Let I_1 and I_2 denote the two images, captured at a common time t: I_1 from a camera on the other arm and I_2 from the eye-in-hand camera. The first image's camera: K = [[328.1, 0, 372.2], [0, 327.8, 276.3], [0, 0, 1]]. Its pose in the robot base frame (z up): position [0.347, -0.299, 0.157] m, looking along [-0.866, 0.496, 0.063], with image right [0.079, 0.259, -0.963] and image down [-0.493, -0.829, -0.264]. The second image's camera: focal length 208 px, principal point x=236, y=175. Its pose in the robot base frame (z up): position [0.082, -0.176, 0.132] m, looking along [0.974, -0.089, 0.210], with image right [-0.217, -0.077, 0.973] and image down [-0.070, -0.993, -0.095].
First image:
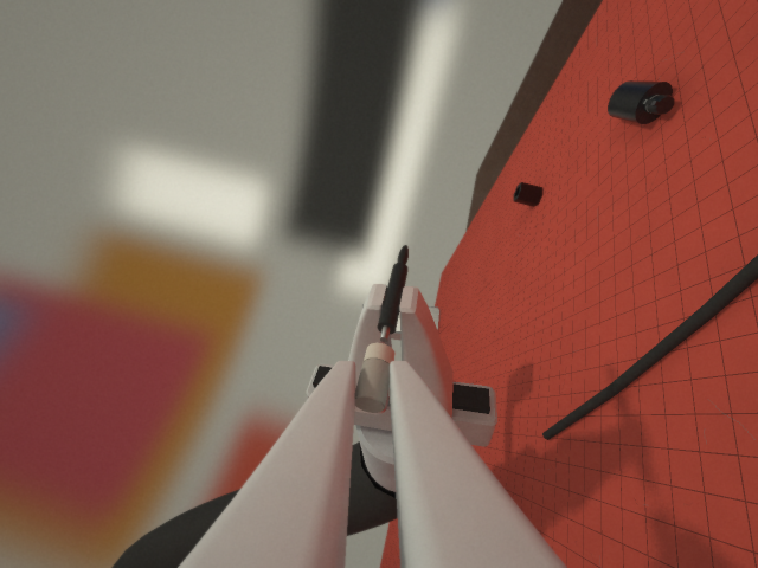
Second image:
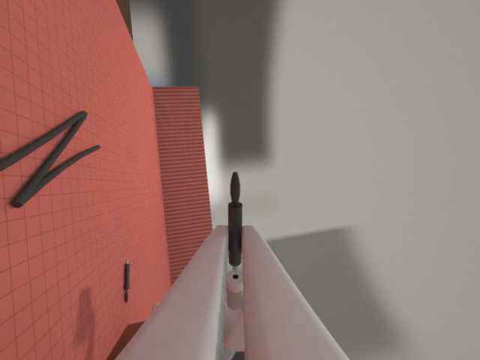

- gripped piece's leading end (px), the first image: x=383, y=339
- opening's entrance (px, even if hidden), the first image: x=380, y=351
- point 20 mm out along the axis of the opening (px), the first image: x=388, y=316
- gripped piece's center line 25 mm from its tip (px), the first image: x=393, y=298
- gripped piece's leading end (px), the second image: x=235, y=268
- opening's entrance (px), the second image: x=235, y=276
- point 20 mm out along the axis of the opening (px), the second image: x=235, y=252
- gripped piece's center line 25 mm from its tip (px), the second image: x=235, y=237
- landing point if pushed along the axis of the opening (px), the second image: x=234, y=275
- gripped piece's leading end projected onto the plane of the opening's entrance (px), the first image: x=381, y=350
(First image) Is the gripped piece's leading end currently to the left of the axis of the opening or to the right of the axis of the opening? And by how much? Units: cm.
0.02 cm right
